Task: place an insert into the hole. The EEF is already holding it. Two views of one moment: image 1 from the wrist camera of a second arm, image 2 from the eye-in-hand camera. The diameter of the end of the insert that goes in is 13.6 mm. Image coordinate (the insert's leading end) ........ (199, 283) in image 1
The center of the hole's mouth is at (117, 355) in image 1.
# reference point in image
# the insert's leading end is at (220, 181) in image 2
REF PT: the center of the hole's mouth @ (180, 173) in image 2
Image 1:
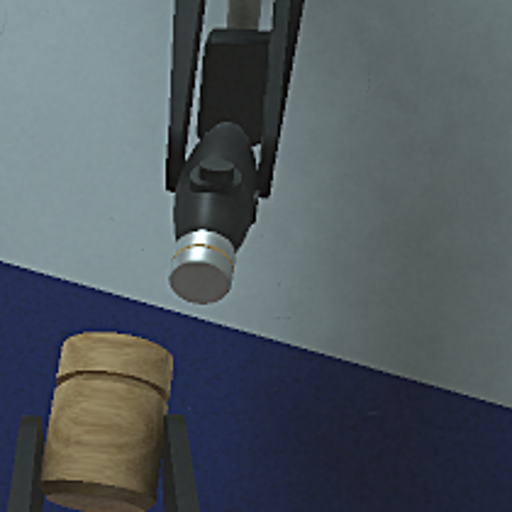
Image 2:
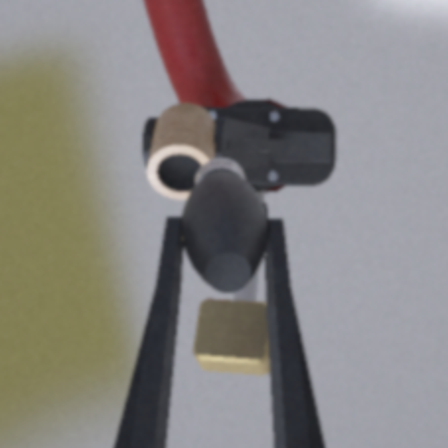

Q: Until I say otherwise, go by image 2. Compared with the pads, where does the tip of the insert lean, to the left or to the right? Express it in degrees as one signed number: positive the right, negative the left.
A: -2
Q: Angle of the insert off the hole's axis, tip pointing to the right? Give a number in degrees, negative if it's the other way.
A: -1
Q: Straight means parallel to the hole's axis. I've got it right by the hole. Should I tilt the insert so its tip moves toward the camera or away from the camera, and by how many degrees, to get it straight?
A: Tip toward the camera, 18°
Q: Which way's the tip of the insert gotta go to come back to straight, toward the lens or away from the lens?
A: Toward
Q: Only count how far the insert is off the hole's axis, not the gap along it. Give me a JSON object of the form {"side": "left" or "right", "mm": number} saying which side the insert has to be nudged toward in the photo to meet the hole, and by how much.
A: {"side": "left", "mm": 12}
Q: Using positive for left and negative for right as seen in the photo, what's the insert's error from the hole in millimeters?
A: -12 mm
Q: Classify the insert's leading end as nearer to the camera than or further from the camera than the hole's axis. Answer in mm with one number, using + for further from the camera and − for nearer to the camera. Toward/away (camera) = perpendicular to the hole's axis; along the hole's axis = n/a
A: -16
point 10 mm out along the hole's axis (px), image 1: (125, 307)
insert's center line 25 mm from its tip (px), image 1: (214, 207)
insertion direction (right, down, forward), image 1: [-0.14, 0.93, -0.34]
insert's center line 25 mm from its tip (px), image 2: (223, 216)
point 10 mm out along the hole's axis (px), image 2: (178, 192)
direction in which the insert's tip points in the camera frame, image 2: [-0.04, -0.31, 0.95]
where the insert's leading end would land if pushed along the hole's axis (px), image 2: (222, 134)
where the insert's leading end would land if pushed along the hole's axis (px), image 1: (187, 388)
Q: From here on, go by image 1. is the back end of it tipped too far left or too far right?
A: right
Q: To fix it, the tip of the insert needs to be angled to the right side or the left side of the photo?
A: It needs to be angled to the right side.
